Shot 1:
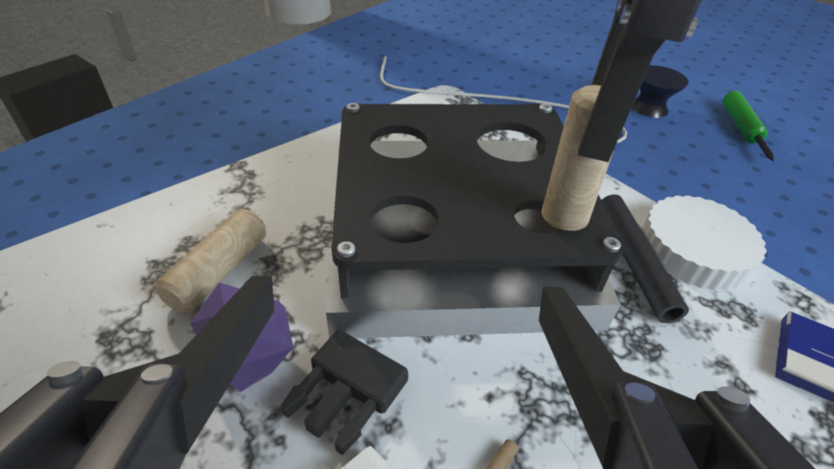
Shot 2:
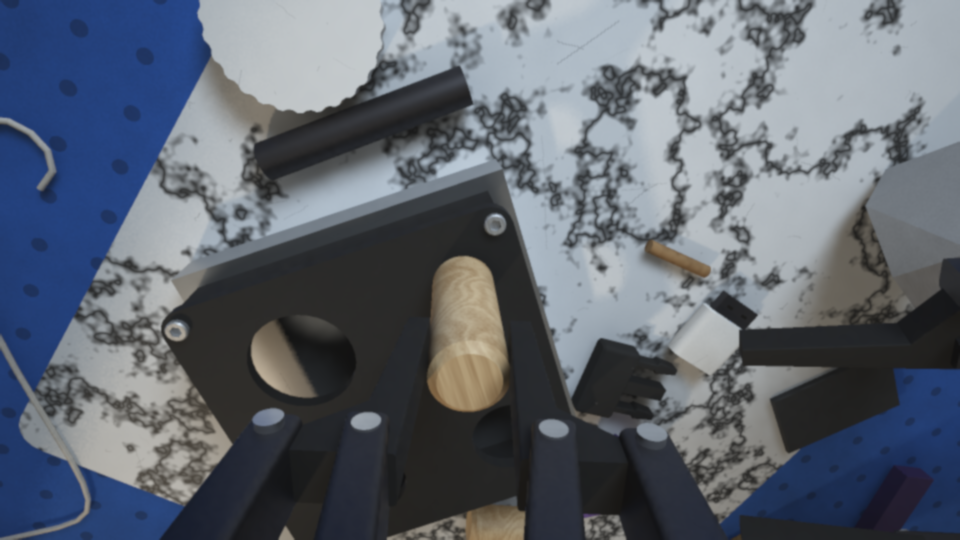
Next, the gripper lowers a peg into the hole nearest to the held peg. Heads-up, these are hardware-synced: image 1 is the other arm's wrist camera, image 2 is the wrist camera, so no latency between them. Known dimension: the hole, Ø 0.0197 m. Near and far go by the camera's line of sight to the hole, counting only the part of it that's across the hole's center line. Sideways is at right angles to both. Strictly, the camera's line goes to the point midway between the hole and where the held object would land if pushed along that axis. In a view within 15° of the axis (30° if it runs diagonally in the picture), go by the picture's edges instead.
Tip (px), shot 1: (563, 219)
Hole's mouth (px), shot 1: (538, 216)
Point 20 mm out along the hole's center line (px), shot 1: (550, 176)
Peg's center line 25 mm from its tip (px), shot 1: (580, 166)
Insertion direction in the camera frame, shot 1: [-0.04, 0.72, 0.69]
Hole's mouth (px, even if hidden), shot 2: (463, 309)
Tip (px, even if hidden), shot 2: (463, 281)
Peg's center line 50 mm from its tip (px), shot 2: (469, 375)
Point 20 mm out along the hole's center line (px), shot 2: (469, 341)
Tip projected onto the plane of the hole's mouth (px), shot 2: (462, 280)
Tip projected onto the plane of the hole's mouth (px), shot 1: (563, 220)
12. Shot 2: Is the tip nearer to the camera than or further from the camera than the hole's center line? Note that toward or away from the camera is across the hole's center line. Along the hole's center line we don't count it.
Nearer
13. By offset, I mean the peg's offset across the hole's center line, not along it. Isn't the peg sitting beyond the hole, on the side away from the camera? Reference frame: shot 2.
No
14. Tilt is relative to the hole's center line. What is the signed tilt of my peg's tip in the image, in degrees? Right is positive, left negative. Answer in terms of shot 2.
2.8°
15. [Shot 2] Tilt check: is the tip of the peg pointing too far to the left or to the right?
right
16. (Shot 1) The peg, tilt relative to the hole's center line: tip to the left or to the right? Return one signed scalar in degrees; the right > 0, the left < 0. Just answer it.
0.9
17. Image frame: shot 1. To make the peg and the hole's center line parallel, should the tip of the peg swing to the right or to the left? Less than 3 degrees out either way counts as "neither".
neither
